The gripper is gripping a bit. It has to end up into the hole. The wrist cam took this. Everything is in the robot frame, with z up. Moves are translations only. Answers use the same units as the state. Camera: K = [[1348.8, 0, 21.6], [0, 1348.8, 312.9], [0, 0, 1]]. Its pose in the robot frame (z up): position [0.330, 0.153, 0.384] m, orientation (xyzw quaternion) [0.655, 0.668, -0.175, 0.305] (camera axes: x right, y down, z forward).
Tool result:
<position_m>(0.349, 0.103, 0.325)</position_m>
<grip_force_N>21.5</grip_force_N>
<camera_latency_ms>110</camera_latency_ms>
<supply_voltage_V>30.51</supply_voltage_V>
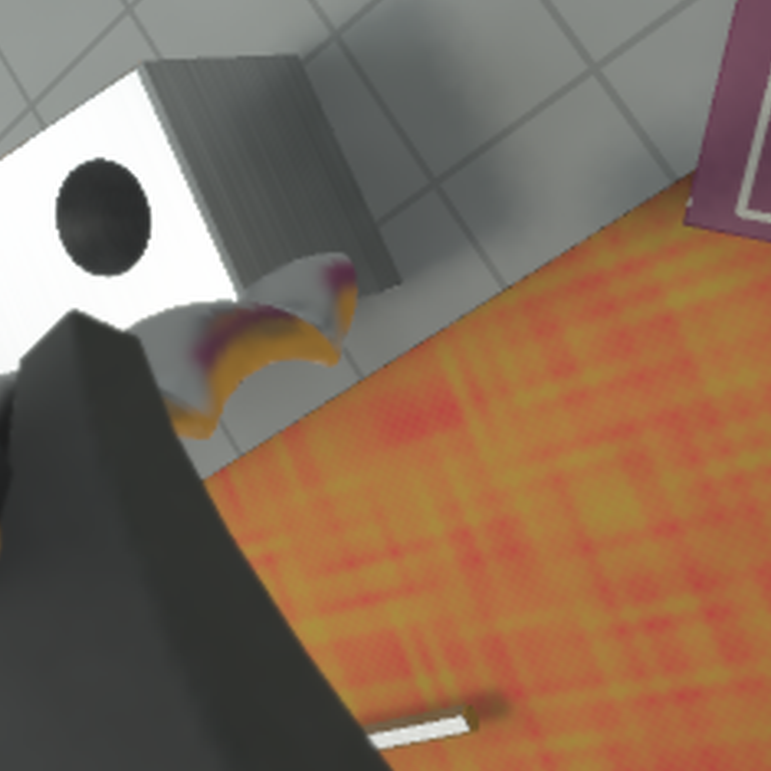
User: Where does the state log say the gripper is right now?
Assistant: (0.349, 0.103, 0.325)
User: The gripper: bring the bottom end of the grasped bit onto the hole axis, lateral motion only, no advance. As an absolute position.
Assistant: (0.342, 0.078, 0.325)
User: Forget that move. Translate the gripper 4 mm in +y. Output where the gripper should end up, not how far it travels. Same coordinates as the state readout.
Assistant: (0.349, 0.107, 0.325)
